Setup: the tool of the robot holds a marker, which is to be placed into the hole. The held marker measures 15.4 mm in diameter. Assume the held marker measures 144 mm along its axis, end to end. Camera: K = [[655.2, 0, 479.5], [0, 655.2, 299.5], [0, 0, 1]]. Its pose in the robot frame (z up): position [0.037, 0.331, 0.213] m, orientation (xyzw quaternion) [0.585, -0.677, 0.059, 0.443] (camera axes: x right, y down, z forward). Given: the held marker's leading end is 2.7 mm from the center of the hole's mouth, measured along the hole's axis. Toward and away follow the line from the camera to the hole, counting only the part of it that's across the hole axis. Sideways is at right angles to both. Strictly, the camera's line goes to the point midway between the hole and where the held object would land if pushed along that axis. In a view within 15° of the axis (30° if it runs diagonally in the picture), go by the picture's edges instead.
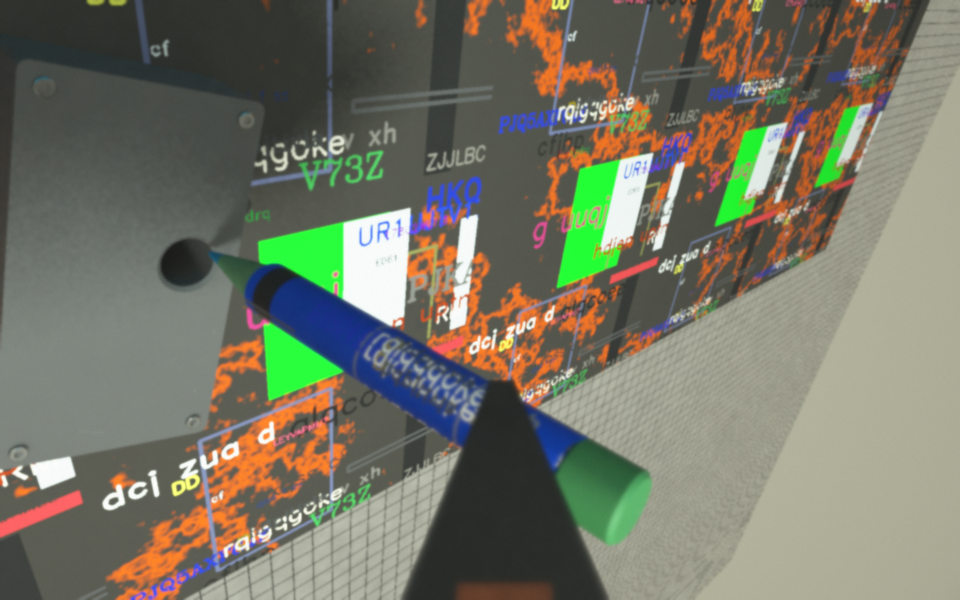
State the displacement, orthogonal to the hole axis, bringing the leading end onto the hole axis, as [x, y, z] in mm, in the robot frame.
[-3.2, 5.9, 0.0]
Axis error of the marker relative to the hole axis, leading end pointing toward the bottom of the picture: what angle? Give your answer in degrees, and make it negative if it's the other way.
7
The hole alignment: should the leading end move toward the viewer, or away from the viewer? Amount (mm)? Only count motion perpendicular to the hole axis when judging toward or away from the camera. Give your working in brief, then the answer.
Leading end at (211, 253), hole at (189, 264)
Gap along the axis ≈ 2.7 mm
Pushed straight in, it lands at (207, 249)
Its miss has a component of 0.5 px away from the viewer
Scale that way ≈ 2.94 px/mm
Offset = 0.5 / 2.94 = 0.2 mm
=> toward, 0.2 mm
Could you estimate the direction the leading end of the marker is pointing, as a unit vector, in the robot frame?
[-0.03, 0.13, -0.99]
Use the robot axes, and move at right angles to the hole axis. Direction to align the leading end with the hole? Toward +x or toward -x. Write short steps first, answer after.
Move toward the bottom of the picture ≈ 6.7 mm, along [-0.51, 0.86, 0.00]
Move away from the viewer ≈ -0.2 mm, along [-0.86, -0.51, 0.00]
x: 6.7 × -0.51 + -0.2 × -0.86 = -3.2 mm
=> -x
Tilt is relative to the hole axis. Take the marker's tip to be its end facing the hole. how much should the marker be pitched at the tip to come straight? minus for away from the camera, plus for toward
-2°
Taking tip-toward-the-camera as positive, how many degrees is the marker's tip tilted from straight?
2 degrees
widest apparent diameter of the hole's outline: 55 px
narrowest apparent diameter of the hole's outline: 46 px
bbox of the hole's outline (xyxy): [162, 240, 215, 288]
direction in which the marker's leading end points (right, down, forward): [-0.76, -0.37, 0.54]
